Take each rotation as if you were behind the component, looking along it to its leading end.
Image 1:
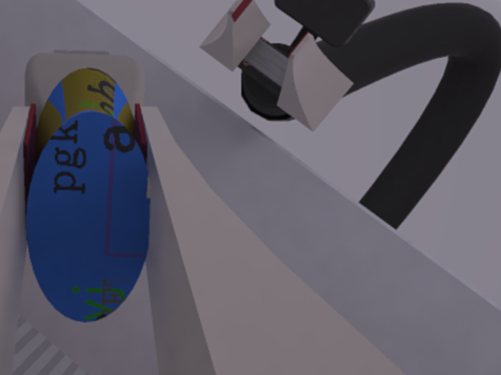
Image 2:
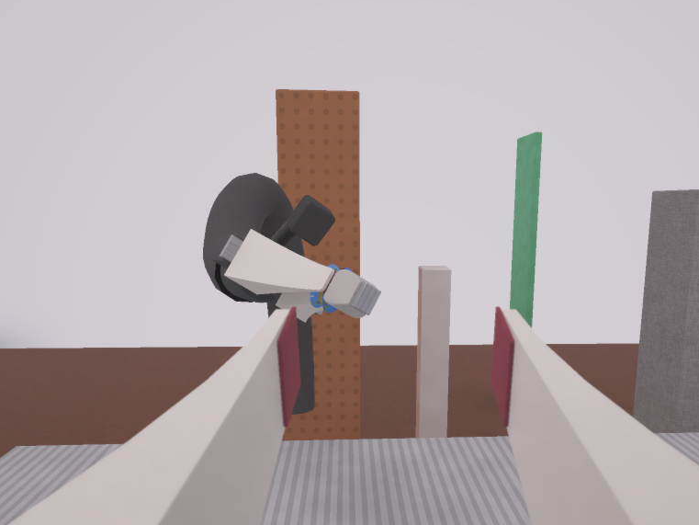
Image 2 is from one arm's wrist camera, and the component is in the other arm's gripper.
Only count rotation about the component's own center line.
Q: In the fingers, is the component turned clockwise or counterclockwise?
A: clockwise
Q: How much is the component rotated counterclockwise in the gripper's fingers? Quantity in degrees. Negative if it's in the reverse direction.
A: -2
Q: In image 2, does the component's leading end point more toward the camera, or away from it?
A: toward
